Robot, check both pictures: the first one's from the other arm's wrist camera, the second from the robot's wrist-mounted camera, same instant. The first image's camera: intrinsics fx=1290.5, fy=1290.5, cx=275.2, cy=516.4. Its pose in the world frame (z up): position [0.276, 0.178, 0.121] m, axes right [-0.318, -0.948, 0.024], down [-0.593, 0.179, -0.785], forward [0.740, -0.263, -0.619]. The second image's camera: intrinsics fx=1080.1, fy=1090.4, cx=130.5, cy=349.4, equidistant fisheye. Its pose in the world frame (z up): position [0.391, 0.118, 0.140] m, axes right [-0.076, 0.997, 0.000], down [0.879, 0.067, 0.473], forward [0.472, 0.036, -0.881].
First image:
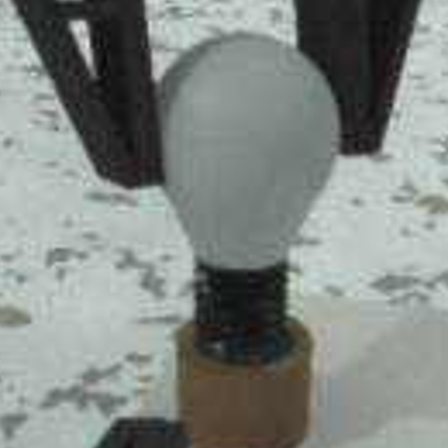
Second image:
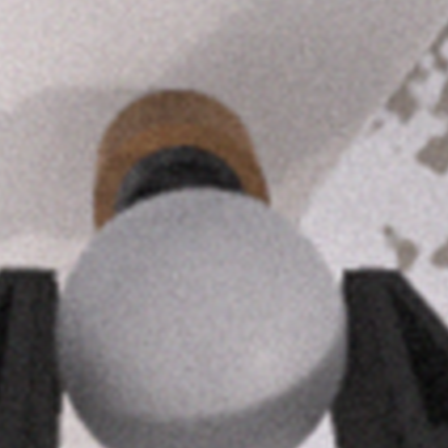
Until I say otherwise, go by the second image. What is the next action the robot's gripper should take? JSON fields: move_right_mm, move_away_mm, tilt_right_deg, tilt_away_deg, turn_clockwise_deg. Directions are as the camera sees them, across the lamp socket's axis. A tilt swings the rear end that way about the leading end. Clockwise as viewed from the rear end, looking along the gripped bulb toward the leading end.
{"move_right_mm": -0.4, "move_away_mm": -0.4, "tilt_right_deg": 0, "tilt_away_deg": 0, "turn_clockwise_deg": 0}

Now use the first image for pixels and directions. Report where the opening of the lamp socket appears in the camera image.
[244, 340]

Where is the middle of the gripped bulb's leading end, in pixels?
[240, 332]

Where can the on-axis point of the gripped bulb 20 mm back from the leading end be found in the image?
[241, 206]

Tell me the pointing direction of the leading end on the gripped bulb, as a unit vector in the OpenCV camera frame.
[-0.02, 0.79, 0.62]

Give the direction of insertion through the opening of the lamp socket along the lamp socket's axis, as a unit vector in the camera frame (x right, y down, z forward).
[-0.02, 0.79, 0.62]

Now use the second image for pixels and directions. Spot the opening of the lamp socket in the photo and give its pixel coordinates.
[181, 208]

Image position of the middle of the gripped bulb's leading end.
[185, 214]

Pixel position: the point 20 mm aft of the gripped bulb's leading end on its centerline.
[194, 289]

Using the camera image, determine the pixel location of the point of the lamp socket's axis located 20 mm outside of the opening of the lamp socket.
[189, 281]

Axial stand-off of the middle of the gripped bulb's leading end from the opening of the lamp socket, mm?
1 mm

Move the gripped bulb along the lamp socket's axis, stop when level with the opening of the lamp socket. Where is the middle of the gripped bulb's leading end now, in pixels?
[185, 211]

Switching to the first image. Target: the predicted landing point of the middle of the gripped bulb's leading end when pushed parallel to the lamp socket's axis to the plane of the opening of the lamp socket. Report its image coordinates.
[240, 339]
